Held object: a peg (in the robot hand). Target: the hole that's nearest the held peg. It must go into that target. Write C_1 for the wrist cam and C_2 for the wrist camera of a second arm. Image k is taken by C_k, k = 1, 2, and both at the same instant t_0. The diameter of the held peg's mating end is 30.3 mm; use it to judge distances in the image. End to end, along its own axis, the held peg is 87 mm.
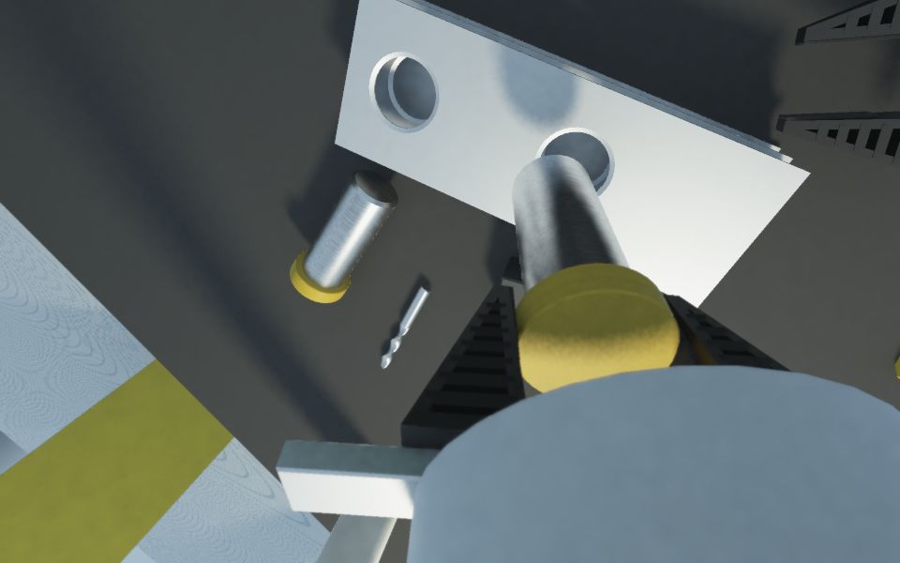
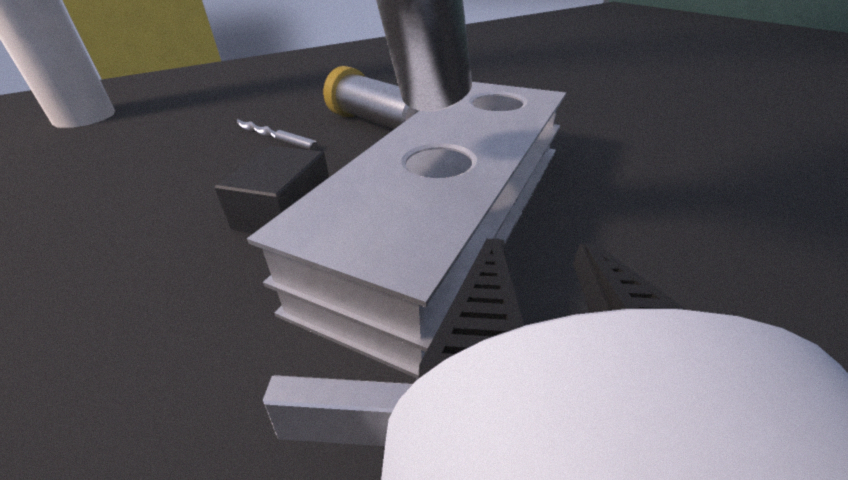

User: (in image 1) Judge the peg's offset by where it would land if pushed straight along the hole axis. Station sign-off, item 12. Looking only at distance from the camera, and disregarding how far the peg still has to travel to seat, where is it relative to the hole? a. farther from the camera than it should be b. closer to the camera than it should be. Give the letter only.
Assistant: a
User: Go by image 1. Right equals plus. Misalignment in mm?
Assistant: -6 mm
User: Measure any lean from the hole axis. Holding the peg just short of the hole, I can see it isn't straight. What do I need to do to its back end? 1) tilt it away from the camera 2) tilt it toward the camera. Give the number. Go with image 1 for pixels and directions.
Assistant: 2
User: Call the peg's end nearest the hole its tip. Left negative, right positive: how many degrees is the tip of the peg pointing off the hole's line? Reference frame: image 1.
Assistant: -16°
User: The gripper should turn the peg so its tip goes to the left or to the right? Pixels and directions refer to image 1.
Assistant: So the tip goes to the right.
